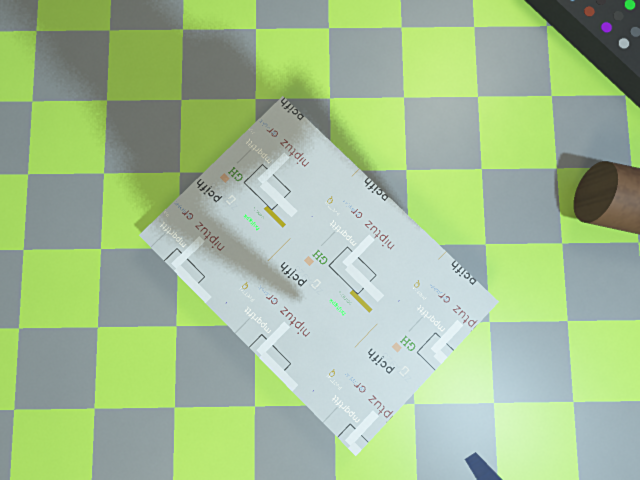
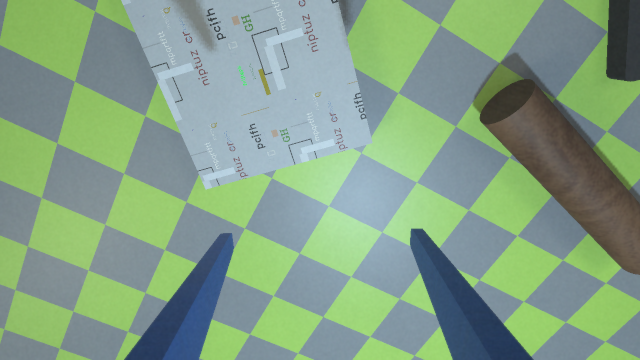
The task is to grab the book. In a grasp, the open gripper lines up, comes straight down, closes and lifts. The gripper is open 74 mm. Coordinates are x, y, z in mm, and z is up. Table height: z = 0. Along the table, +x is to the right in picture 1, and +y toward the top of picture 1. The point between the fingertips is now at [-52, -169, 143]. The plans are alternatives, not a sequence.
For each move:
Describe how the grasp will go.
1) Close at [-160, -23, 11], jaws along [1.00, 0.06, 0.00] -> It slips out as the fingers close.
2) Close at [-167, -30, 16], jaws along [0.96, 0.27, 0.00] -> It slips out as the fingers close.
